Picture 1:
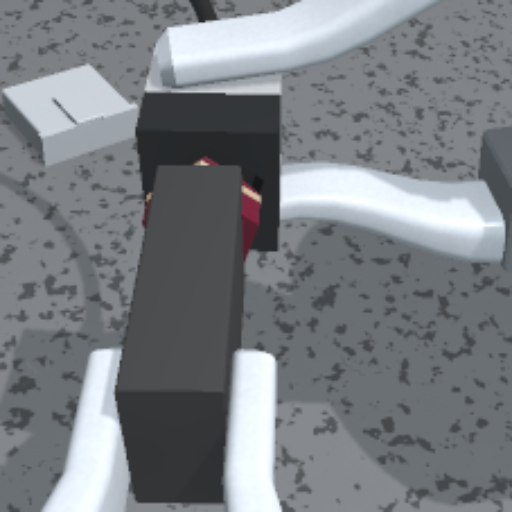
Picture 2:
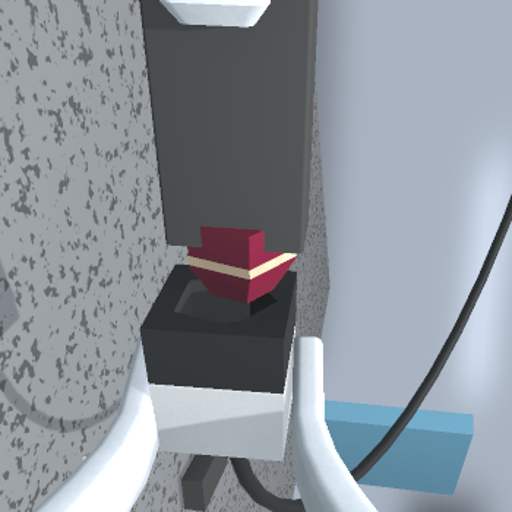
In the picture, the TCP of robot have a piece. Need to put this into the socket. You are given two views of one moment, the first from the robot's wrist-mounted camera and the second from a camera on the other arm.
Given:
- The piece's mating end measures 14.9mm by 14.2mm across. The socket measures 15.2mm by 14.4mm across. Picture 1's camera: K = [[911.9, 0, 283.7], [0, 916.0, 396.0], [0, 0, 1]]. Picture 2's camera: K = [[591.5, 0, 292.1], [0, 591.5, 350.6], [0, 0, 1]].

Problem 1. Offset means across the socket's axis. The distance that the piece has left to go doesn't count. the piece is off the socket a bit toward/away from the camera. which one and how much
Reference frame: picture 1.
toward, 2.6 mm

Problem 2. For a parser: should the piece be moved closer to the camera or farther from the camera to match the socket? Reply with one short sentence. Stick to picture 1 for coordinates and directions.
It should be moved farther from the camera.

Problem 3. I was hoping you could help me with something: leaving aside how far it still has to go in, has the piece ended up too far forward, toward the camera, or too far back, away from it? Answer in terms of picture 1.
forward
